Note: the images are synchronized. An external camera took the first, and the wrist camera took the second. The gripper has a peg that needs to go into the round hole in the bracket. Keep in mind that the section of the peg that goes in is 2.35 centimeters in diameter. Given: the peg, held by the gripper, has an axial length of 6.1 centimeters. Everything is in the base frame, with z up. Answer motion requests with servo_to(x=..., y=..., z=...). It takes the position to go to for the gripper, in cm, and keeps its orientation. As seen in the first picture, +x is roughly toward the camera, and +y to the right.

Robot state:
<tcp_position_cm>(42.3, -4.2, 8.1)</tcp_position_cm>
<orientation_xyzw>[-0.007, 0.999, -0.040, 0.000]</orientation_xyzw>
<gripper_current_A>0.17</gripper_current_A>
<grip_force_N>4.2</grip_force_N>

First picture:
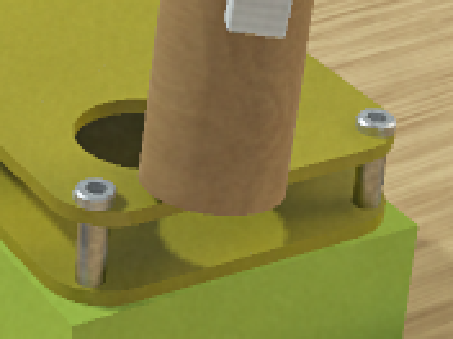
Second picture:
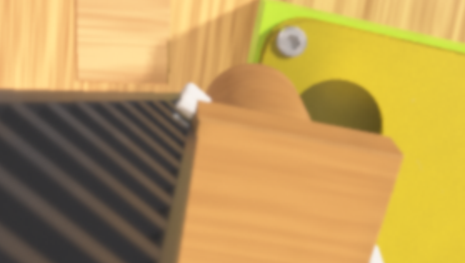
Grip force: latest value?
4.2 N
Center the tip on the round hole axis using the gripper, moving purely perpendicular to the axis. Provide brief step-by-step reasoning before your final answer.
Now at (42.3, -4.2, 8.1)
Move by (-1.8, -1.1, 0.0)
x: 42.3 - 1.8 = 40.5
y: -4.2 - 1.1 = -5.3
z: 8.1 + 0.0 = 8.1
So: servo_to(x=40.5, y=-5.3, z=8.1)
